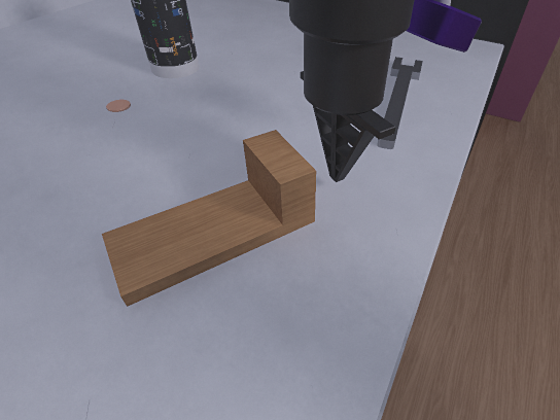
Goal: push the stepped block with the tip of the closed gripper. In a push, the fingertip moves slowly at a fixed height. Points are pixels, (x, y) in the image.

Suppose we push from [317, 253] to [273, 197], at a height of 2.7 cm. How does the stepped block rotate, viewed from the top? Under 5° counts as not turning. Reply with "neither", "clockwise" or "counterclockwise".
counterclockwise
